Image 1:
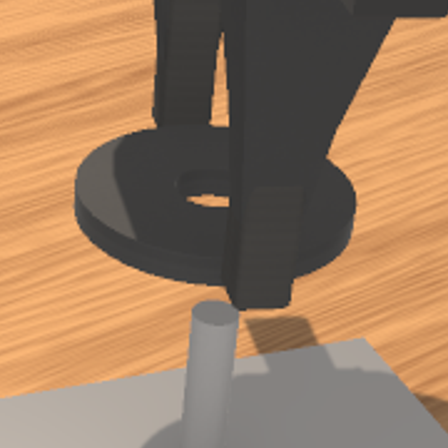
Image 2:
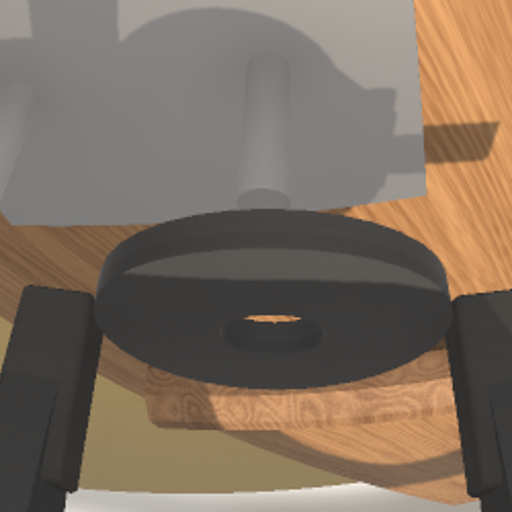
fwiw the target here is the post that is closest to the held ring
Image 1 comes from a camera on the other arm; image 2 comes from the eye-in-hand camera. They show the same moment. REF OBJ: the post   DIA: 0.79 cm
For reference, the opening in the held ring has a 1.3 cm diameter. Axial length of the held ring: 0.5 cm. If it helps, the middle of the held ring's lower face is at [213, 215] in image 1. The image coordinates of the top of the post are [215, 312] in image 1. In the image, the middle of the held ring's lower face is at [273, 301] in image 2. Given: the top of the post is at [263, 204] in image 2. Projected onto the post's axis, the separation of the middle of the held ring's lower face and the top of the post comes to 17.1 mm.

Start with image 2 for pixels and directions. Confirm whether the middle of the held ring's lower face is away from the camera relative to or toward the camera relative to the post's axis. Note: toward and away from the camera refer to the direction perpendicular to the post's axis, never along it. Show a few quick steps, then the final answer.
Image 2: leading end at [273, 301], post at [263, 204]
Image 1: leading end at [213, 215], post at [215, 312]
Let g be the gap along the axis, d the offset away from image 2's camera, and s the offset to the right in image 2
s ≈ 1.6 mm
In image 2 it looks 13.0 mm out along the axis: 0.82 g + 0.58 d - 0.01 s = 13.0
In image 1 it looks -2.1 mm across the axis (right is positive): 0.97 d - 0.24 s = -2.1
Solving: g = 17.1 mm, d = -1.8 mm
=> Toward
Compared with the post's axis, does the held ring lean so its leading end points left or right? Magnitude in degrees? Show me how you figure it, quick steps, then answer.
Leading end at [273, 301]
10 mm back along its center line: [272, 372]
If it were straight, that would be at [272, 372]
The difference has a component of 0.2 px right
At about 8.5 px/mm, that's 0.2 / 8.5 = 0.0 mm
Its back end leans asin(0.0 / 10) = 0° that way
=> 0°
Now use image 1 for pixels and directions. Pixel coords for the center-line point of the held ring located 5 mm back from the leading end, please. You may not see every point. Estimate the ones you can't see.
[215, 186]
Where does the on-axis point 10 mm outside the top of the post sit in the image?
[221, 259]
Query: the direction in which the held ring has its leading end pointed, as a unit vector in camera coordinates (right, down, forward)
[-0.05, 0.79, 0.61]
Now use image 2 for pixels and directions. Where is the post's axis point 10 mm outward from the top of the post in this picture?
[262, 261]
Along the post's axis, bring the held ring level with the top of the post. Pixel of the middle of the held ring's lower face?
[274, 197]
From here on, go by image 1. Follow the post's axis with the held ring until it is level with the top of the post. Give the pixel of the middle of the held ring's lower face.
[203, 307]
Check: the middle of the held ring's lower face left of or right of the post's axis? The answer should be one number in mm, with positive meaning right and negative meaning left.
-2.1
